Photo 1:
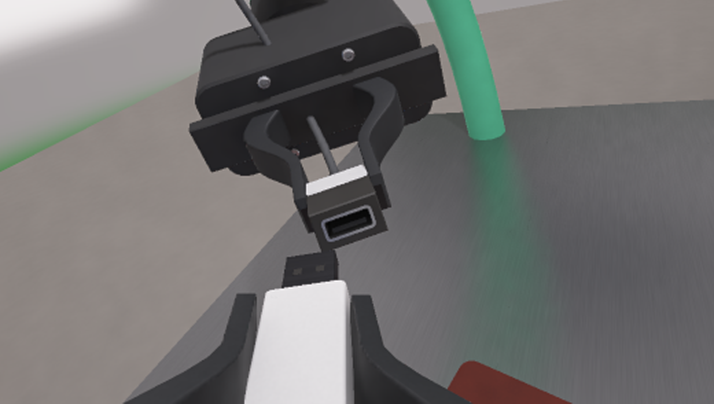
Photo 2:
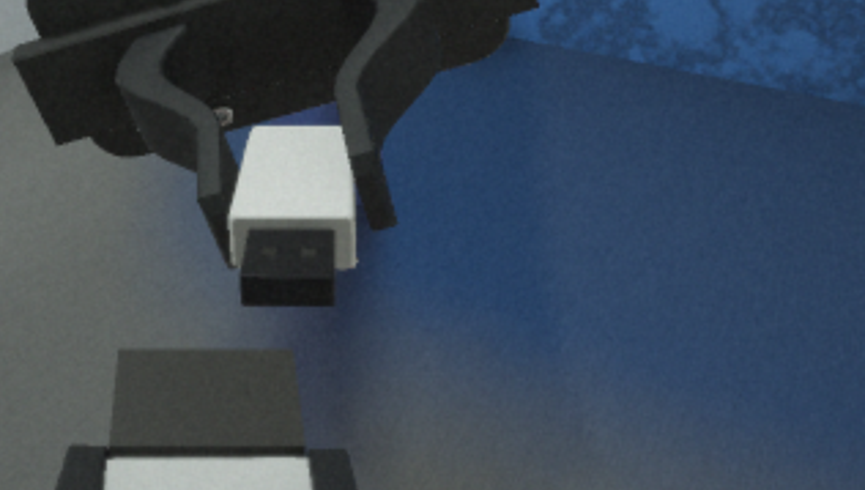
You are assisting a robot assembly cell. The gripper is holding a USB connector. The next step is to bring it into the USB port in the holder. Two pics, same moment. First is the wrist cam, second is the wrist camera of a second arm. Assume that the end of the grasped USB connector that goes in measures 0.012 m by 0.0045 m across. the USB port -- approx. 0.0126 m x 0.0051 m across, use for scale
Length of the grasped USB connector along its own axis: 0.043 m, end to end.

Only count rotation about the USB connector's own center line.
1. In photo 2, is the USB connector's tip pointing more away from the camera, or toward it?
Toward

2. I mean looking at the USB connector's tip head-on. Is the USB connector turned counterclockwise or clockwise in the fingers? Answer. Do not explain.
Clockwise
